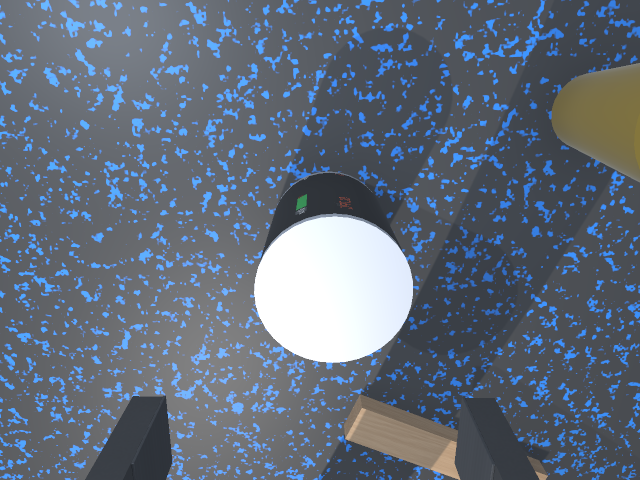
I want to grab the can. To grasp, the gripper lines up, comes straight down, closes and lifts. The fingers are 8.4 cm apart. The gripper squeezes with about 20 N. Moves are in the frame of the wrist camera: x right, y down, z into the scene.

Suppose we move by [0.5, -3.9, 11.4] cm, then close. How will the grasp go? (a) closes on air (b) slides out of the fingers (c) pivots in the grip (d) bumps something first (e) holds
e

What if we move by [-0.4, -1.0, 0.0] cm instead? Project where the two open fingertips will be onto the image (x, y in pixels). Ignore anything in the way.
[154, 395] and [443, 396]

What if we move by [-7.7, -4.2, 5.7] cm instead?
[20, 273] and [229, 274]

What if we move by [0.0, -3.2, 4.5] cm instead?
[205, 301] and [425, 303]
